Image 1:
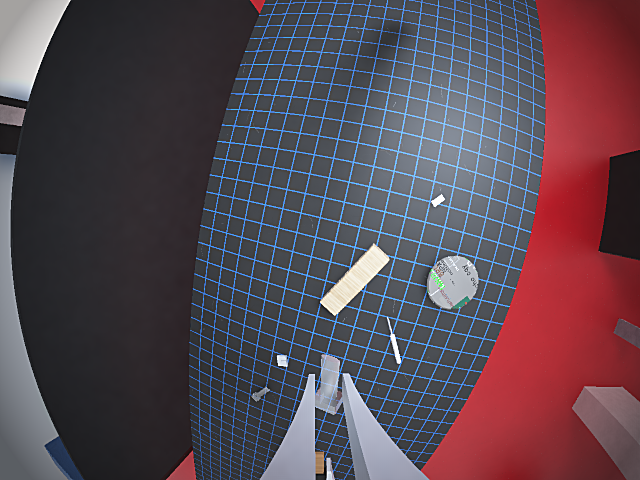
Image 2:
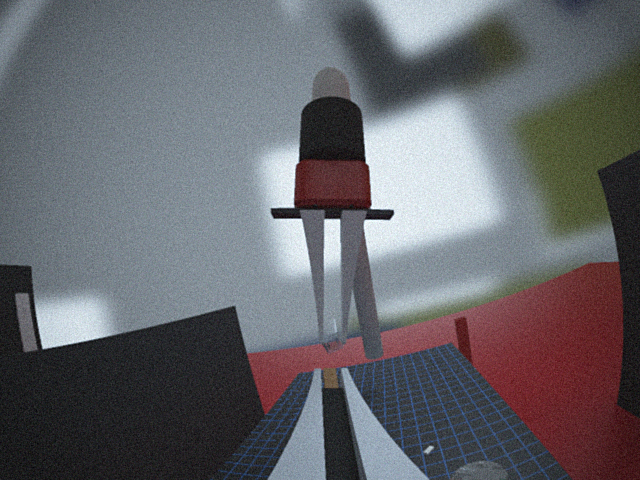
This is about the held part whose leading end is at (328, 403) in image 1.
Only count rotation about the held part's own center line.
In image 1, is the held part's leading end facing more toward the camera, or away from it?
away
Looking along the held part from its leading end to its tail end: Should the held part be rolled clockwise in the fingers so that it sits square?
yes
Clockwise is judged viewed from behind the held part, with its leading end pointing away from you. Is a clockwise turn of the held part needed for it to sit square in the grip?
no
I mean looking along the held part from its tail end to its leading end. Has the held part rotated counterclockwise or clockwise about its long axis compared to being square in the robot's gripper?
clockwise
